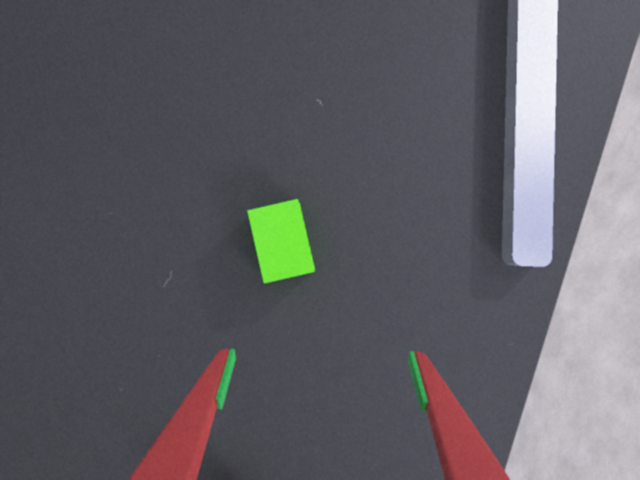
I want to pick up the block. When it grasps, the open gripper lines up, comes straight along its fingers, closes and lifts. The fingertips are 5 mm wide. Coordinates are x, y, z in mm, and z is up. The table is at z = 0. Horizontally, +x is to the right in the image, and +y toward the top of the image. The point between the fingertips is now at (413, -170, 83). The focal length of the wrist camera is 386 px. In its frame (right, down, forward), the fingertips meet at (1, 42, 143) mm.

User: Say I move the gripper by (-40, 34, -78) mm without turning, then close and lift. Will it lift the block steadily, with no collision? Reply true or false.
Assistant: false

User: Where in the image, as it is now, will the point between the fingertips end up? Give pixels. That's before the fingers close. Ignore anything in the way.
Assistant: (252, 258)

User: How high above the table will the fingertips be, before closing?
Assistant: 5 mm

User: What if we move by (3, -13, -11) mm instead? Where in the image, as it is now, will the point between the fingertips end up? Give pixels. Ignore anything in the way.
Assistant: (329, 379)

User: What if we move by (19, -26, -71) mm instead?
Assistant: (355, 366)
